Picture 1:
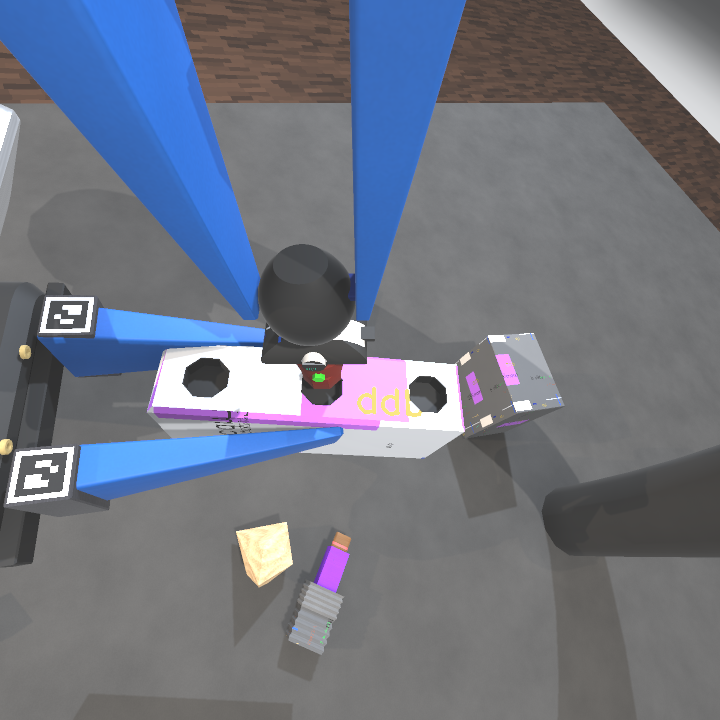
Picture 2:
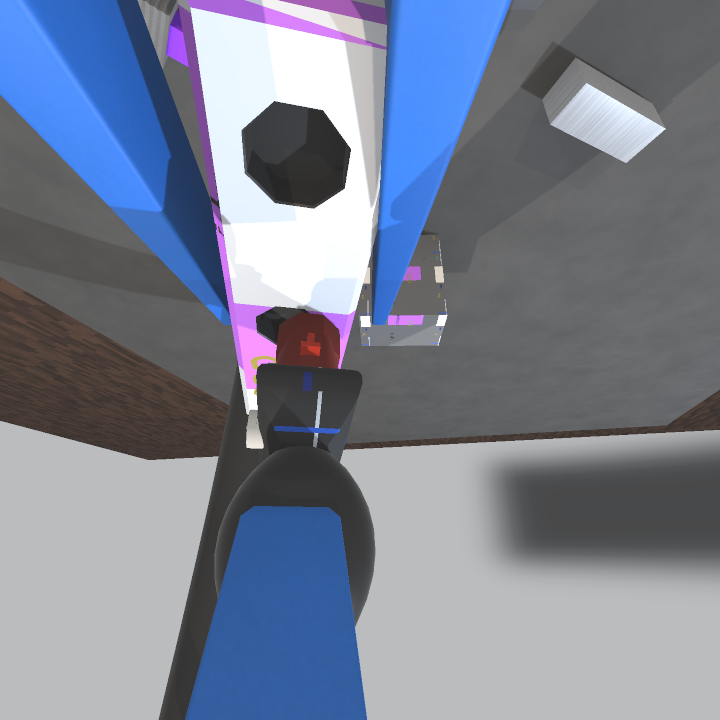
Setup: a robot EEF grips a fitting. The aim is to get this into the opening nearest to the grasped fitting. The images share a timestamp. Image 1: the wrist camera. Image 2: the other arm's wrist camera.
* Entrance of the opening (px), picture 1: [322, 385]
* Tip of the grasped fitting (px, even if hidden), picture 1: [323, 372]
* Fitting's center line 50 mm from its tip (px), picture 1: [308, 303]
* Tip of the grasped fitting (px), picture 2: [309, 334]
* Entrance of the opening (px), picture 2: [289, 328]
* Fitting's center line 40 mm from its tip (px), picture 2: [301, 477]
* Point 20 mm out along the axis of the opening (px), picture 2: [282, 395]
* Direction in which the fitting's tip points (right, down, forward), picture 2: [-0.05, -0.74, 0.67]
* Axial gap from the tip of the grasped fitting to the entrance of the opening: 1.5 mm
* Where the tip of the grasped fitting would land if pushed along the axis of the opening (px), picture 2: [309, 329]
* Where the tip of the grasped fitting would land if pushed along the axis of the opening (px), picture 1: [322, 374]
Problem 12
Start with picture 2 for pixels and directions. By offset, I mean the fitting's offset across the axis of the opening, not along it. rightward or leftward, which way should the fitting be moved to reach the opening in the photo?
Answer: leftward
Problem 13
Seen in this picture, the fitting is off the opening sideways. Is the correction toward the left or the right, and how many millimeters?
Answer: Toward the left, 5.3 mm
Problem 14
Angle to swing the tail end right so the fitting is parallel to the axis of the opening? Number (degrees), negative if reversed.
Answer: 0
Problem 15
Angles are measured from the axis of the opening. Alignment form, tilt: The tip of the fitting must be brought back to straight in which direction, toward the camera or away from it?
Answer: The tip must be brought back 10° toward the camera.
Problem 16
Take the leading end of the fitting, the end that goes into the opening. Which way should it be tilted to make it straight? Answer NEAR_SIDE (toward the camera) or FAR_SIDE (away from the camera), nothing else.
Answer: NEAR_SIDE
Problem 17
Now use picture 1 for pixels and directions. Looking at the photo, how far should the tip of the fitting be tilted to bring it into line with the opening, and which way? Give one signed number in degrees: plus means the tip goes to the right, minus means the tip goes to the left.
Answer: -10°
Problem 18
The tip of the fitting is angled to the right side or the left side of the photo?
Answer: It is angled to the right side.
